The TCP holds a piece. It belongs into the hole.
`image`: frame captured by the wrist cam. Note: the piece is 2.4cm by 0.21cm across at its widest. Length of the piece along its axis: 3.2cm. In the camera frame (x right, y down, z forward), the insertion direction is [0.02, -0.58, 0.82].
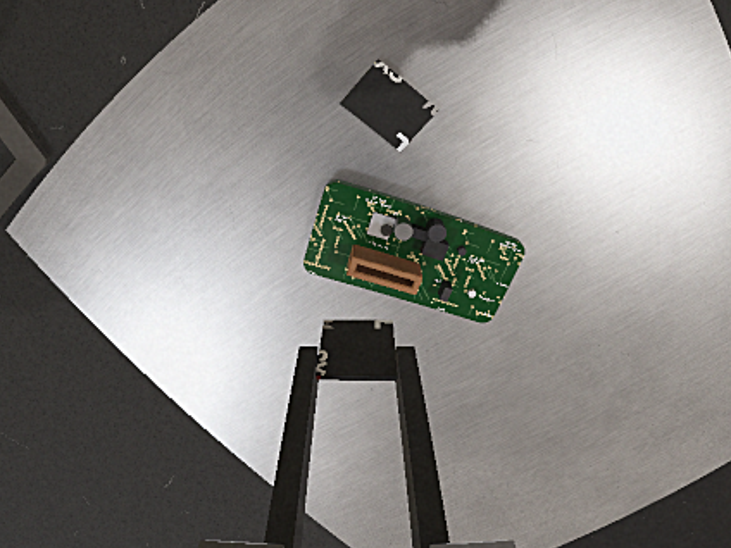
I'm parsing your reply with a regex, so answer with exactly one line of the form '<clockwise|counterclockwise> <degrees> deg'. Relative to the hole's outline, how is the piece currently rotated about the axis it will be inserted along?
counterclockwise 17 deg
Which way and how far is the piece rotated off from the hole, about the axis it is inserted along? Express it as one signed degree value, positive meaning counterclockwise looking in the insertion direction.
+17°
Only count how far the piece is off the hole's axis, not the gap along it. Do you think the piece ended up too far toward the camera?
Yes
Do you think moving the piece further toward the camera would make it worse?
Yes
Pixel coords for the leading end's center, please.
(358, 321)
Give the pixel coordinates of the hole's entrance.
(384, 276)
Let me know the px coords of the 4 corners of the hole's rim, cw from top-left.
(357, 264), (414, 281), (411, 288), (355, 271)
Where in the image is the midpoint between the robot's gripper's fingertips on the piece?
(356, 359)
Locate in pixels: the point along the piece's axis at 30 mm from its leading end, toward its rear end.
(356, 374)
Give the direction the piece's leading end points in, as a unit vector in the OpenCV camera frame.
[0.02, -0.58, 0.82]
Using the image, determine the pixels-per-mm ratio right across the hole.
2.4
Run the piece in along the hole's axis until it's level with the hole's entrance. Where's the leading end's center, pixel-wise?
(360, 272)
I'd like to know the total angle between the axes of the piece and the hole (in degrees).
0 degrees
